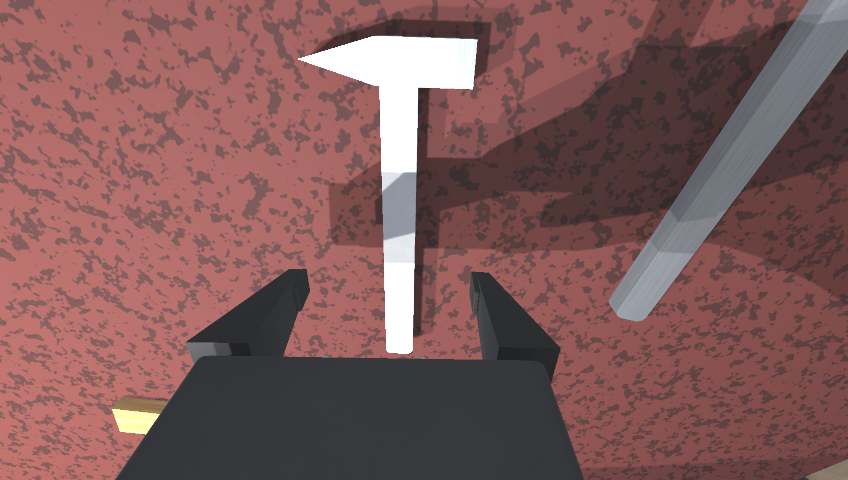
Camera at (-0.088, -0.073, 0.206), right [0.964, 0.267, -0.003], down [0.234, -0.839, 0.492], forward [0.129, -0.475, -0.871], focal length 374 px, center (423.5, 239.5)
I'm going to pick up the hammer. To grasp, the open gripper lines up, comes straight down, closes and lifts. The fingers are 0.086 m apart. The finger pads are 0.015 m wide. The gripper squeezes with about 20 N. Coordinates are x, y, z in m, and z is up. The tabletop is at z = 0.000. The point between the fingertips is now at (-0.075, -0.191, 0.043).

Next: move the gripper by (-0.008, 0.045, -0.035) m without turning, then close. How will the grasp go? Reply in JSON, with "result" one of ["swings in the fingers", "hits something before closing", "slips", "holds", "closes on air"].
{"result": "holds"}

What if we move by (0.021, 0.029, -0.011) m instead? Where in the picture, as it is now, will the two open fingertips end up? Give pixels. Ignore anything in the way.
(360, 232) and (523, 235)

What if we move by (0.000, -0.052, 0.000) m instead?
(298, 348) and (441, 350)

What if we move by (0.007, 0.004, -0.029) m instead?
(334, 248) and (477, 251)
